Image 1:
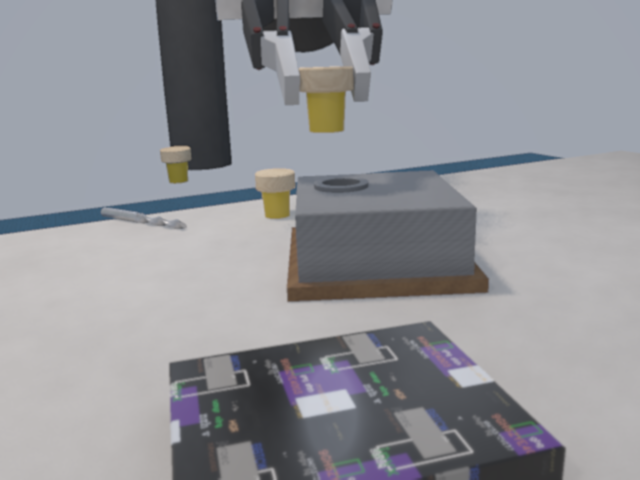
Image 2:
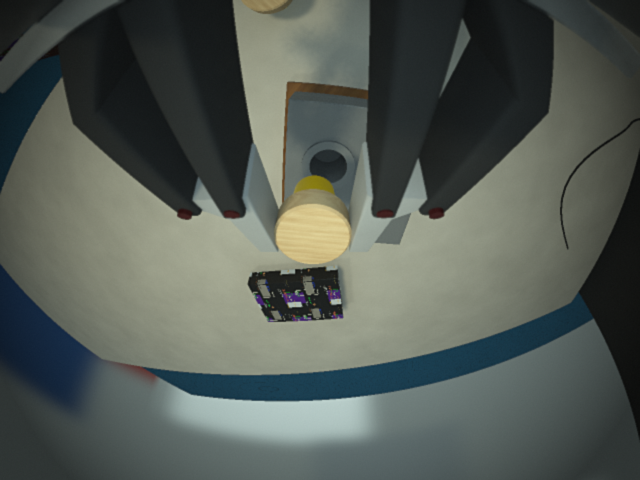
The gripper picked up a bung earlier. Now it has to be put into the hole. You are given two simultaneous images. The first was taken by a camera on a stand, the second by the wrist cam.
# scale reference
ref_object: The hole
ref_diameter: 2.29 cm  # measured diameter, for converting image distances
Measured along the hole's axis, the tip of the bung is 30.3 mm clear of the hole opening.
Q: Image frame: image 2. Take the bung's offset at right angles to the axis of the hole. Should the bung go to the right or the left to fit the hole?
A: It should go to the right.

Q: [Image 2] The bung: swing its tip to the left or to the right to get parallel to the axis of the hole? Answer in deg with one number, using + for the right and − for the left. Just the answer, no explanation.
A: 1

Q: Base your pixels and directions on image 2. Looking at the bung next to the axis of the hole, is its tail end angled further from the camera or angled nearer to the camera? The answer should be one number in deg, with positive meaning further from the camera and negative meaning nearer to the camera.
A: 0
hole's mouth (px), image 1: (341, 182)
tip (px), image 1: (326, 131)
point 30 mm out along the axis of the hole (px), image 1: (339, 130)
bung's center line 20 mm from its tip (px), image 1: (325, 95)
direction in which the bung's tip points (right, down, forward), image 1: [0.03, 0.95, 0.30]
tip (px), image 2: (314, 193)
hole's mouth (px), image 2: (328, 167)
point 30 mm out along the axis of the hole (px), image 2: (329, 191)
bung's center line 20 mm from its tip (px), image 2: (313, 216)
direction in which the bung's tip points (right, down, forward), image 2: [-0.01, -0.64, 0.77]
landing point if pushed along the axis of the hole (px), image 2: (315, 168)
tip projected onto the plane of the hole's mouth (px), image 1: (328, 183)
